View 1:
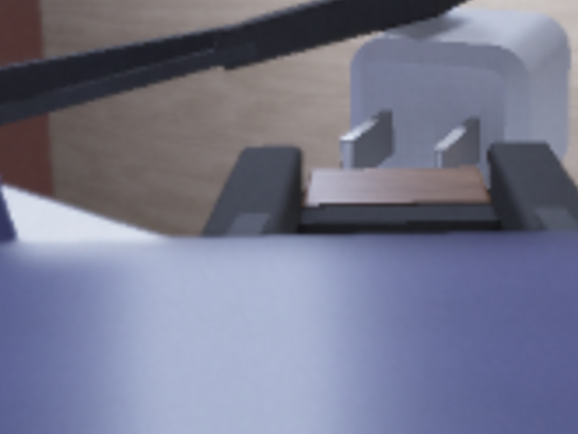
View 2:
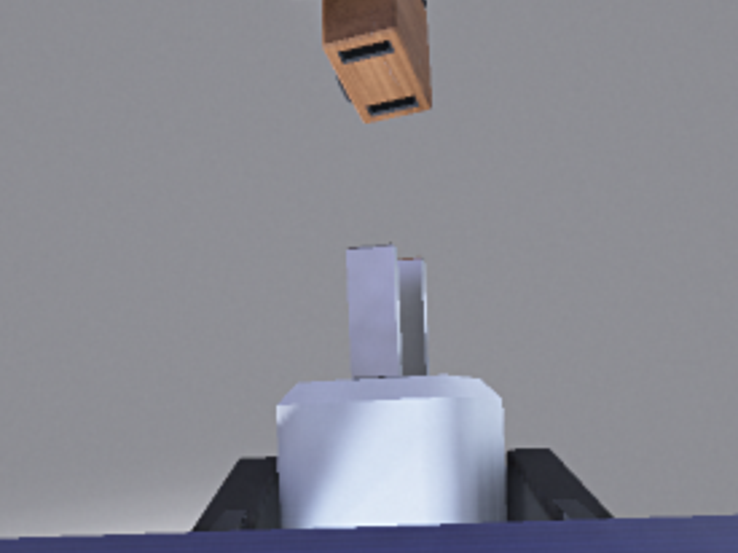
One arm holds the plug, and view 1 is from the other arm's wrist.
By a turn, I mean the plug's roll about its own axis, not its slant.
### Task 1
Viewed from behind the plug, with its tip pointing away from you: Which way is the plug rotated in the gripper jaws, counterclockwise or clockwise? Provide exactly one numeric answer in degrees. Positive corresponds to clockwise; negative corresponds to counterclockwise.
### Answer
-18
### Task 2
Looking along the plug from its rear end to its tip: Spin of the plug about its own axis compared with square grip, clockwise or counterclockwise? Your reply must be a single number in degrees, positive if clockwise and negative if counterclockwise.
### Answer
-18
